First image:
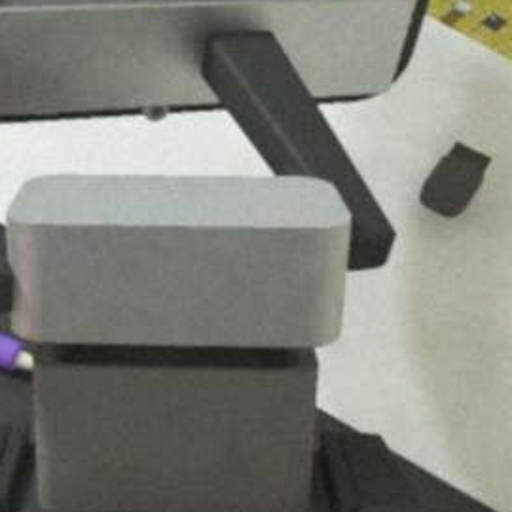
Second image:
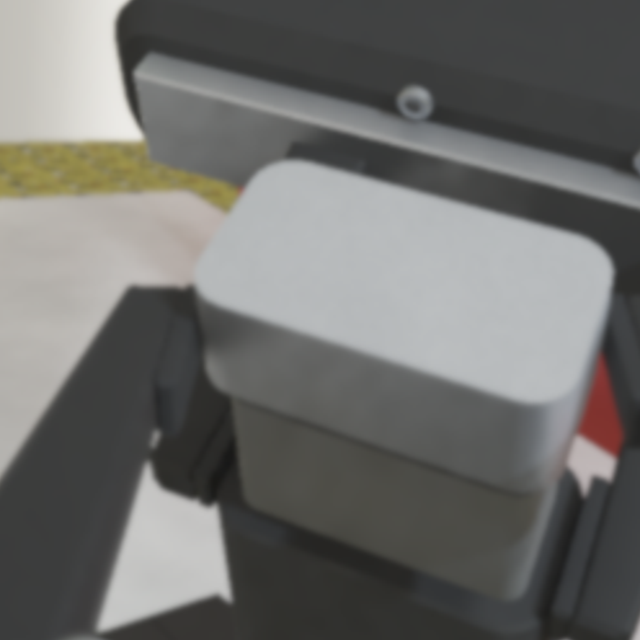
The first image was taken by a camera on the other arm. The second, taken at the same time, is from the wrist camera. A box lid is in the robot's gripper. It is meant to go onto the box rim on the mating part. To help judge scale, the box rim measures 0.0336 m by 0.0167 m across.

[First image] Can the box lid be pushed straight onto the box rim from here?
Yes. It's lined up and straight, so slide it straight on.
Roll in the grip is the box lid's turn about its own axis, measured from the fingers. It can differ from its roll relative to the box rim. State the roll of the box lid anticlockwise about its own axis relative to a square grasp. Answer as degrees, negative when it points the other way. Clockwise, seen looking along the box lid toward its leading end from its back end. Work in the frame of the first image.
-20
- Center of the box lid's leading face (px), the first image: (175, 309)
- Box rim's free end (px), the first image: (175, 339)
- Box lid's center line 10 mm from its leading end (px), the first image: (176, 231)
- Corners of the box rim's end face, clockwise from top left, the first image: (48, 310), (304, 315), (322, 373), (29, 367)
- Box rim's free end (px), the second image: (400, 385)
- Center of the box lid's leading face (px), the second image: (400, 361)
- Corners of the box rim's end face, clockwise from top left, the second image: (288, 285), (576, 374), (533, 504), (222, 397)
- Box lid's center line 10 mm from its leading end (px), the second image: (401, 297)
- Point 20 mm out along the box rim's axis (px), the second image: (401, 256)
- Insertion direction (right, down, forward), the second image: [0.03, 0.78, 0.63]
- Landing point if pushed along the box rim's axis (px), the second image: (400, 385)
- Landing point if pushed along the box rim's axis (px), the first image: (174, 339)
